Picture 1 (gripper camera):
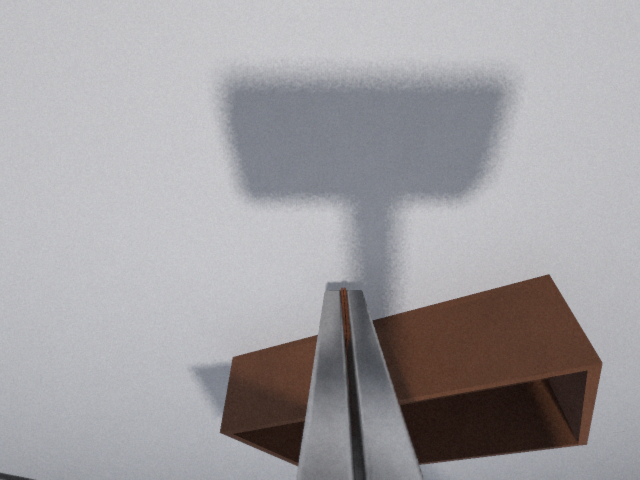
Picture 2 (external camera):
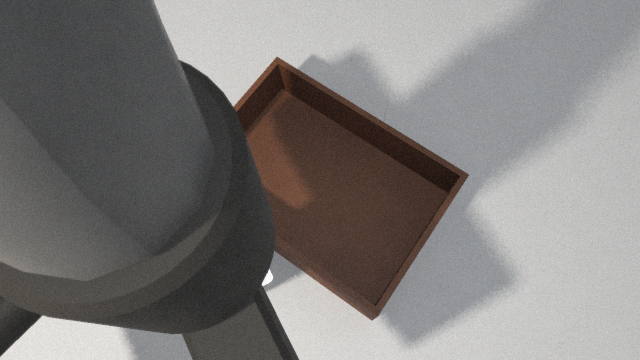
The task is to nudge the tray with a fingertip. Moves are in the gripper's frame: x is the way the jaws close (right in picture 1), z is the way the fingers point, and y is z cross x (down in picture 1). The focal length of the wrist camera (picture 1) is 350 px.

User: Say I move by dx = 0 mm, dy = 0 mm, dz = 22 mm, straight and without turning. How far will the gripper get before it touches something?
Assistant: About 9 mm

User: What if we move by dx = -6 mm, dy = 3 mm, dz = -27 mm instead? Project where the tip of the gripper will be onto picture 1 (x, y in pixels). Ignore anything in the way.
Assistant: (327, 374)

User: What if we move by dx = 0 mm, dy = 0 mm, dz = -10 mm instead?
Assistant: (344, 324)
